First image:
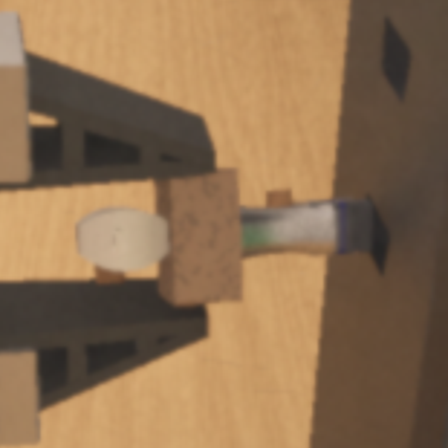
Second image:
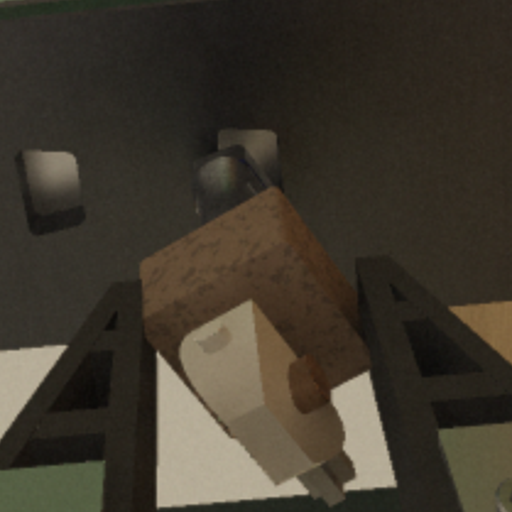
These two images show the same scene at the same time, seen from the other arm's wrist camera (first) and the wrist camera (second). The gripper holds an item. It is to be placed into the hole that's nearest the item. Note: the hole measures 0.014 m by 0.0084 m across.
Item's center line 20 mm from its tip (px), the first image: (229, 231)
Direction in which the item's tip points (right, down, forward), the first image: [0.99, -0.06, 0.13]
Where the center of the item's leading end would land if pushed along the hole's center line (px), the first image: (376, 224)
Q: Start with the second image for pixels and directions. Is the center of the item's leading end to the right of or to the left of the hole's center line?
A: Left
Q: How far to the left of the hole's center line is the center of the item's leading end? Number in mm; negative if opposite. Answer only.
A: 1.9
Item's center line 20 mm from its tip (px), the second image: (250, 282)
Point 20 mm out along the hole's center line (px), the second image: (264, 265)
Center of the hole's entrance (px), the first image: (375, 236)
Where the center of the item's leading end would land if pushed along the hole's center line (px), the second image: (238, 174)
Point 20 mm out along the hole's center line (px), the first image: (244, 243)
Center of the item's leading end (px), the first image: (361, 225)
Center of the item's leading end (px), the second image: (239, 183)
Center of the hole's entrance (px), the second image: (251, 170)
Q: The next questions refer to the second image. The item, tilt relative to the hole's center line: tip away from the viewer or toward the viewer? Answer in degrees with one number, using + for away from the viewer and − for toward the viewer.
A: 0
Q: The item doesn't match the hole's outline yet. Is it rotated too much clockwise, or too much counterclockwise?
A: It's rotated too much counterclockwise.
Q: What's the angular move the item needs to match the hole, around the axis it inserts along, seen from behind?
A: 27 degrees clockwise
